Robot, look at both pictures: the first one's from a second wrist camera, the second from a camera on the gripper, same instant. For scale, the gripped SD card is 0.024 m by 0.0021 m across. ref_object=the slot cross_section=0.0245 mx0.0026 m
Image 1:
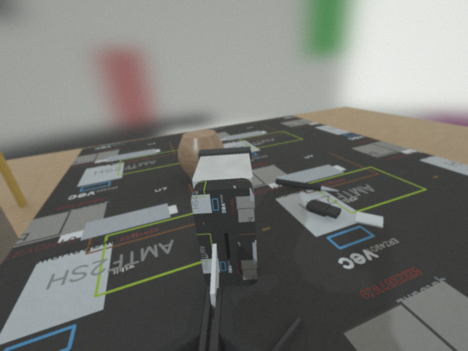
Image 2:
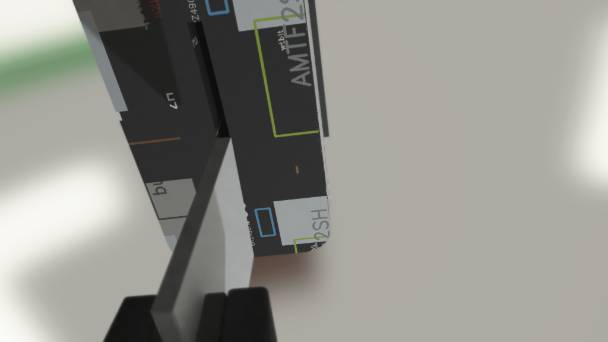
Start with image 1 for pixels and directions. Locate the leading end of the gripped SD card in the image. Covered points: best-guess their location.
[215, 259]

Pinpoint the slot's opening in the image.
[227, 247]

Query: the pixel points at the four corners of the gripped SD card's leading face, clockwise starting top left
[212, 243], [216, 243], [218, 274], [215, 274]

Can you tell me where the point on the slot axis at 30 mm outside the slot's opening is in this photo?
[226, 283]

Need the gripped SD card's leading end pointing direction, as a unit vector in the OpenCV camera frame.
[-0.05, -0.42, 0.90]

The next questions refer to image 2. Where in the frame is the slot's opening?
[210, 86]

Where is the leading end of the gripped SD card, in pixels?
[237, 201]

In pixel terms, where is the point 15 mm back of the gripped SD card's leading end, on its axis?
[220, 268]

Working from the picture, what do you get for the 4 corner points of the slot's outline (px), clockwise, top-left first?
[187, 22], [201, 20], [231, 140], [218, 142]

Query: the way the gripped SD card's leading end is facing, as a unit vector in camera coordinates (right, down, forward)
[0.03, -0.55, 0.83]

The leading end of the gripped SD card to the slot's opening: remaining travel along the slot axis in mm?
22.4 mm

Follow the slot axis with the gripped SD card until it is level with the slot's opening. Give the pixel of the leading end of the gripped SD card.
[249, 134]

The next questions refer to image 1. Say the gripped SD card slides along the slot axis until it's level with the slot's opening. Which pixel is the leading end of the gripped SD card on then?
[218, 234]

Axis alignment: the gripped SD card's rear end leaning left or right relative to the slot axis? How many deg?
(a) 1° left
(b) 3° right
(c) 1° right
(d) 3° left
b

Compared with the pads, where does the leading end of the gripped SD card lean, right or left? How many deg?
Left, 3°

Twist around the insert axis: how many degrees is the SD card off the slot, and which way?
2°, clockwise

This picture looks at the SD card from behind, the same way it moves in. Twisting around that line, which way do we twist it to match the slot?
Counterclockwise.

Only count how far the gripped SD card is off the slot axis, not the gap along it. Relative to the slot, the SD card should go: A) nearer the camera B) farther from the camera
B

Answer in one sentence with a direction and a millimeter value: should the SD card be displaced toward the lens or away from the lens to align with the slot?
It should be displaced 10.4 mm away from the lens.

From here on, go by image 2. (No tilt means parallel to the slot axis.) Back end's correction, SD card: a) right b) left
a
